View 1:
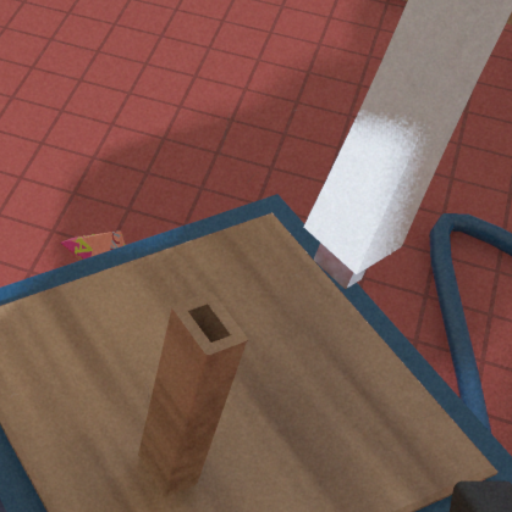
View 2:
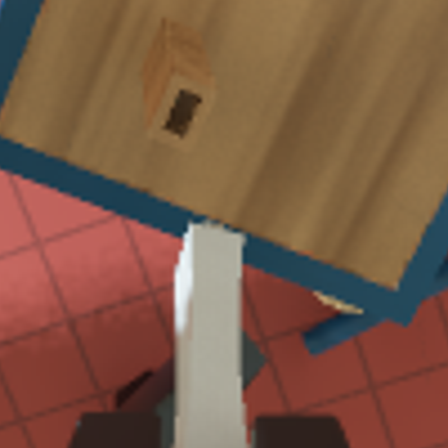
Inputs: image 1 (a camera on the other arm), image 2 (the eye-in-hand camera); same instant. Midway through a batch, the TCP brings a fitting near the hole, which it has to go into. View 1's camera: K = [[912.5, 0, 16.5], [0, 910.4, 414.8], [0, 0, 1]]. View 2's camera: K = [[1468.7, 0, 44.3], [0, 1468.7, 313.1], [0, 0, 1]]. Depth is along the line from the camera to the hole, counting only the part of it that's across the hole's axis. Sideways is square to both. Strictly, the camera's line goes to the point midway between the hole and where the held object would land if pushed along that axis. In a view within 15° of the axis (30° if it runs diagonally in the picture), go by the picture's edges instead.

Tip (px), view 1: [336, 270]
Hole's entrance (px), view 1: [209, 322]
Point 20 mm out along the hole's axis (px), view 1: [242, 205]
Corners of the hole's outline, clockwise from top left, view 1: [187, 310], [207, 303], [231, 334], [211, 342]
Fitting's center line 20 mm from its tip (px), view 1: [401, 130]
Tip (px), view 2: [208, 240]
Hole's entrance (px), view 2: [182, 113]
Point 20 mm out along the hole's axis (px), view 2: [190, 157]
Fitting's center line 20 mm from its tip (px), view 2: [208, 308]
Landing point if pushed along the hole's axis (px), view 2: [200, 199]
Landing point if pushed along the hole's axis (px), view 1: [297, 360]

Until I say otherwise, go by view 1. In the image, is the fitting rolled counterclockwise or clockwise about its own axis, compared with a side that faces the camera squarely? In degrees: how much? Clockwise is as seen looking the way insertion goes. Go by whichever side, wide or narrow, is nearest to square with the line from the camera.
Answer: 28 deg clockwise

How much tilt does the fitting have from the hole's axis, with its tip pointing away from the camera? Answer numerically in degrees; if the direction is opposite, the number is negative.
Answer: 4

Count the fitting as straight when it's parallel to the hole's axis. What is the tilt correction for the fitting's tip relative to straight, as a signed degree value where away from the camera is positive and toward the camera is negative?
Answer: -4°

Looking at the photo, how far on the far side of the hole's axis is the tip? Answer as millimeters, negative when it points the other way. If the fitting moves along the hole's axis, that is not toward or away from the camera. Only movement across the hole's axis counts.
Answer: -1

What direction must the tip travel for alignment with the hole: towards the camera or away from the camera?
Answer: Away

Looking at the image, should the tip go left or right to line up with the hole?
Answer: Left

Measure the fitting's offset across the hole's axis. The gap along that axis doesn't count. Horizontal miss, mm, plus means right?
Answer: 12 mm

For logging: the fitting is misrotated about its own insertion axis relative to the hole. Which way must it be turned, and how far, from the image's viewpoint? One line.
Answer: clockwise 9 degrees

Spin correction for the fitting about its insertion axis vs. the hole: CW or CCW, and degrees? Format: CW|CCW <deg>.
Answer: CW 9
